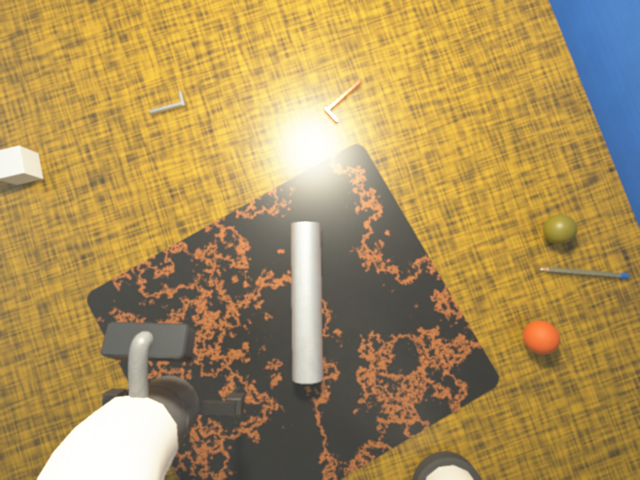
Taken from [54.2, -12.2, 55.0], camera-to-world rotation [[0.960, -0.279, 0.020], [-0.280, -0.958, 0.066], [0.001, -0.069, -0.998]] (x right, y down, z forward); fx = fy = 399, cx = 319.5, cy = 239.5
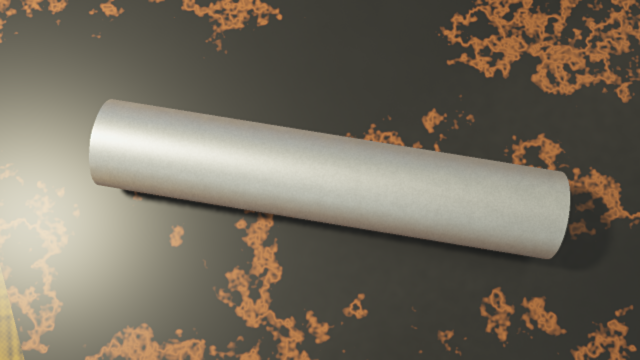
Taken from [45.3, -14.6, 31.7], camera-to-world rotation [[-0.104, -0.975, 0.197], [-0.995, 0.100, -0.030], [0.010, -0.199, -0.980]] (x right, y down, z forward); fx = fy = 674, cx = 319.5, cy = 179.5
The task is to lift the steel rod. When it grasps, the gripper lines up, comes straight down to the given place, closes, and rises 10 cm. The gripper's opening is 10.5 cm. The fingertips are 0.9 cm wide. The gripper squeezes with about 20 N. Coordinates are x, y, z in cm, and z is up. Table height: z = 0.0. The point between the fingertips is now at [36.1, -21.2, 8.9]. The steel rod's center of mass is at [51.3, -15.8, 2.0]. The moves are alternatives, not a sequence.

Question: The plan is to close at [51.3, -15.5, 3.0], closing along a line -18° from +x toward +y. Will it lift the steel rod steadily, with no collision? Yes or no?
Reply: No

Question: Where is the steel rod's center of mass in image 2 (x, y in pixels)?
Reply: [328, 178]

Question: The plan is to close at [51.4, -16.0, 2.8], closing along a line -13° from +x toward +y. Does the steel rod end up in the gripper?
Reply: No
